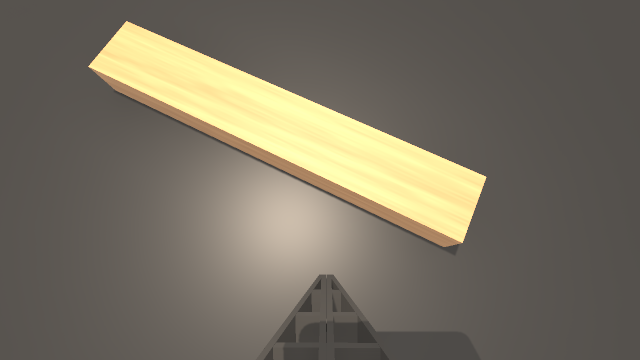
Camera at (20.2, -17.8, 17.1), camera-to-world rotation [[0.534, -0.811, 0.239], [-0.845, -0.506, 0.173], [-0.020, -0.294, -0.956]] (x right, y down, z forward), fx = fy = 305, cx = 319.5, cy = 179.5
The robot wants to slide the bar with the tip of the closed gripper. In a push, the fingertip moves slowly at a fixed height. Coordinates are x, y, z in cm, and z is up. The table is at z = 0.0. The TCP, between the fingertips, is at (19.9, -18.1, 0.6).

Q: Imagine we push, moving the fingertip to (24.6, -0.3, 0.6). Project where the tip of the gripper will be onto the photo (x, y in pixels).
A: (132, 63)

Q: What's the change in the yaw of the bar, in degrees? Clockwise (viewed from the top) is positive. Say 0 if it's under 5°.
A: 9

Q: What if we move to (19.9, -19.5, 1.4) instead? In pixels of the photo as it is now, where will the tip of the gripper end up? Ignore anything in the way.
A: (351, 299)
